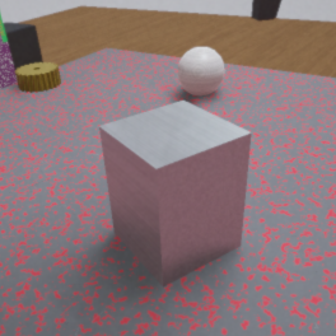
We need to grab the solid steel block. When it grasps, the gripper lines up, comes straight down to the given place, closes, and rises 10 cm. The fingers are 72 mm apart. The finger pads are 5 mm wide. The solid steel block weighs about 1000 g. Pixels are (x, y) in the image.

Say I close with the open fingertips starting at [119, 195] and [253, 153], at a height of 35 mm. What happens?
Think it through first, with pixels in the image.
Way in: clear.
The fingers overlap it by 26 mm from their tips.
Width at the pads: 46 mm
Once gripped, the pads press on it head-on.
Weight: about 1000 g
Center of mass: [173, 189], 3 mm horizontally from the middle of where it's gripped
The pads can hold that.
Answer: It's held firmly, and lifts cleanly.
